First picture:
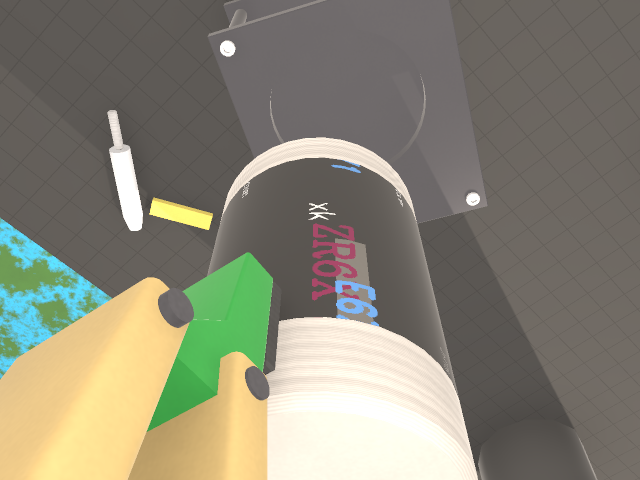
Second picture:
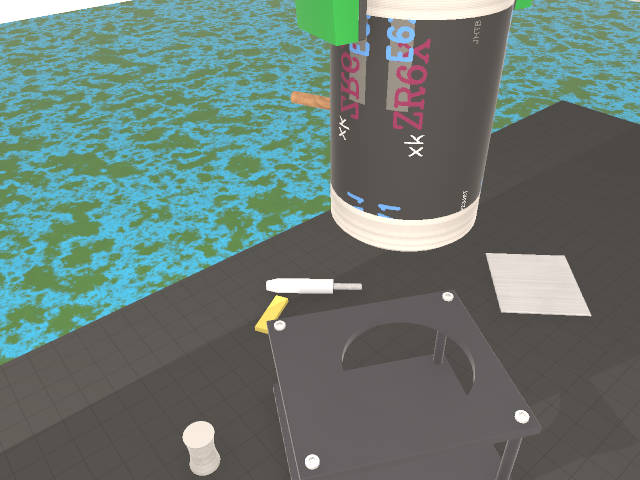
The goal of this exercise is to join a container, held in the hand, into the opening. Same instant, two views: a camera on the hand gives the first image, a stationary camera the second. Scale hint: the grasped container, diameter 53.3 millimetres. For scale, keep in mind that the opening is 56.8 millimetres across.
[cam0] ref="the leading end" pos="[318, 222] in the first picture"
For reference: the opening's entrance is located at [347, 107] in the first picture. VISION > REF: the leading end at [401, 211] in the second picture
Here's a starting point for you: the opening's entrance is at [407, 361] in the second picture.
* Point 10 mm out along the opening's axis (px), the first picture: [348, 118]
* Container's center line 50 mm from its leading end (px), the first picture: [318, 338]
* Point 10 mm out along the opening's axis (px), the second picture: [409, 345]
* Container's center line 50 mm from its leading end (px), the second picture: [413, 81]
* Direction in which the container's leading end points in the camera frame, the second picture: [0.02, 0.81, 0.59]
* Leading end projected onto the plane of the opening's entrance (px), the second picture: [390, 343]
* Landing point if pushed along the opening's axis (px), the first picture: [318, 125]

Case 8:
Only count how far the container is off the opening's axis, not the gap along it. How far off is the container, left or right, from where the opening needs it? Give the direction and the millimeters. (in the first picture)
10.8 mm left

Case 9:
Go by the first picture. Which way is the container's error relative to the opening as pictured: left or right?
Left

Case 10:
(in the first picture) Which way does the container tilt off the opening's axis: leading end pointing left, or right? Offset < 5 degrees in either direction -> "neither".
neither

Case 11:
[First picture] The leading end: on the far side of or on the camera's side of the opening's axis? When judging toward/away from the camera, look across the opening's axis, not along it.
Far side

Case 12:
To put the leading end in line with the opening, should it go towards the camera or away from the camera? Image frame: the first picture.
Towards

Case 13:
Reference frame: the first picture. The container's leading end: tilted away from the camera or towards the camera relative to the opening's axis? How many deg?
0 degrees
